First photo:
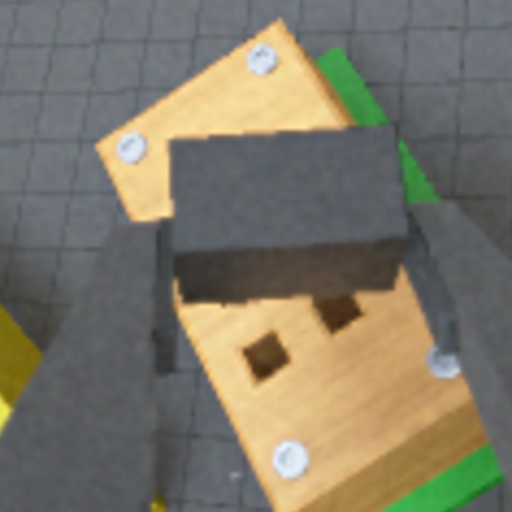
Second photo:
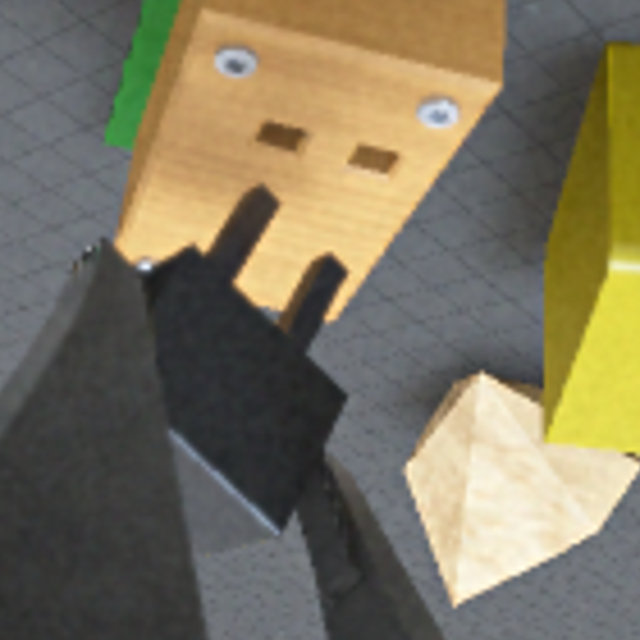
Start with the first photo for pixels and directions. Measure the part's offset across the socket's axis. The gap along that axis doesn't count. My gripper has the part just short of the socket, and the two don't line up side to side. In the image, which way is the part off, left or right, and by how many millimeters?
Right, 1.0 mm

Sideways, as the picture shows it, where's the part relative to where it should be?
Too far right

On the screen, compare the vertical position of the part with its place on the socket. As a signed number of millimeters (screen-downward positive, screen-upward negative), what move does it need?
+2.7 mm

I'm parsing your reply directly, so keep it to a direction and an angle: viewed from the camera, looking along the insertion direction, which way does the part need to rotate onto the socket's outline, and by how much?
counterclockwise 24°

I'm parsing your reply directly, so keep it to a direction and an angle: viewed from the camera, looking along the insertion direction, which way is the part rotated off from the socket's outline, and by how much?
clockwise 24°

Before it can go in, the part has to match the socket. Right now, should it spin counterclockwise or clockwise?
counterclockwise

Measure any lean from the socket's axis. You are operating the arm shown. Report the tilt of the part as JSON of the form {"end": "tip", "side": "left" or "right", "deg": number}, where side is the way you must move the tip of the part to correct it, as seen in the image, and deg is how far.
{"end": "tip", "side": "right", "deg": 21}
